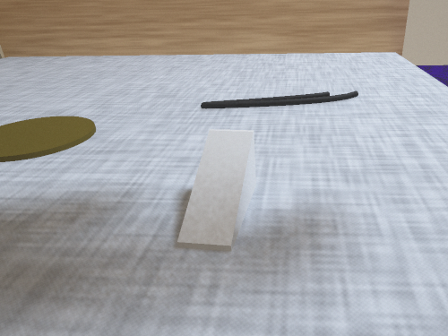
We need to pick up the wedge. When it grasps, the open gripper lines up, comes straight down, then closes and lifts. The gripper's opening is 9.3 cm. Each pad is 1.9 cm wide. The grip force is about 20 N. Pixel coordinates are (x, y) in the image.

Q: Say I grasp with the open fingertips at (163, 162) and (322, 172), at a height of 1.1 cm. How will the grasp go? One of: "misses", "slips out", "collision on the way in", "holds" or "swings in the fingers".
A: holds
